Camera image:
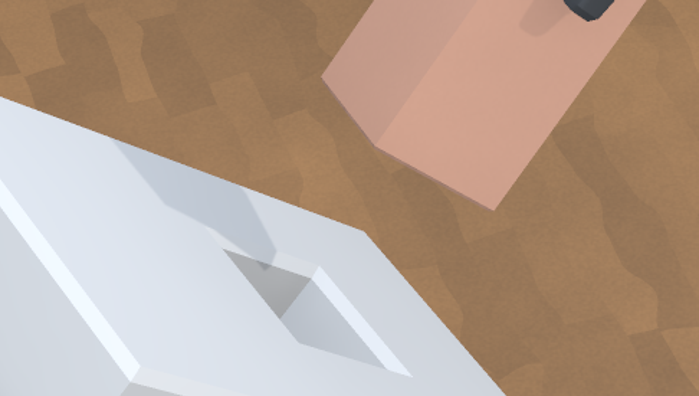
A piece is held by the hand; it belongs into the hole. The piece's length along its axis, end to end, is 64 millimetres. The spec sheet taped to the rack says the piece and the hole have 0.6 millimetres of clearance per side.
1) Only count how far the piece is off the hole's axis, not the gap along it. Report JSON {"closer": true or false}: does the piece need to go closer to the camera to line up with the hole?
{"closer": false}

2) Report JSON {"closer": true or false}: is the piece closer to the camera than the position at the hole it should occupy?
{"closer": true}

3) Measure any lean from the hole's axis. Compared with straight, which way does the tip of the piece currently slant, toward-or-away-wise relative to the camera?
Toward the camera

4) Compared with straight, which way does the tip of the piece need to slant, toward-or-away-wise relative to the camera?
Away from the camera
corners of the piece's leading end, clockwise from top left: (322, 82), (432, 144), (487, 210), (374, 148)
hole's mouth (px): (309, 302)
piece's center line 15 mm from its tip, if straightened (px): (463, 71)
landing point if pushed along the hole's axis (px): (288, 296)

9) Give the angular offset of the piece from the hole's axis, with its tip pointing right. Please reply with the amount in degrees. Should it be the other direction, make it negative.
2
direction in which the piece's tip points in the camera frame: [-0.58, 0.78, 0.22]
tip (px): (404, 146)
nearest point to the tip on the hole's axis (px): (424, 154)

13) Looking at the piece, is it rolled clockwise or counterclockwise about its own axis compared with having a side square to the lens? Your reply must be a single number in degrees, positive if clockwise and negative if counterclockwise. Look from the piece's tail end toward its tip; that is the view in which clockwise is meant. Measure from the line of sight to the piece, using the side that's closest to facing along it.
-33

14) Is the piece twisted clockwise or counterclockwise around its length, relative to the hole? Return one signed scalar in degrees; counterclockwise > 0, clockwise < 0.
-18
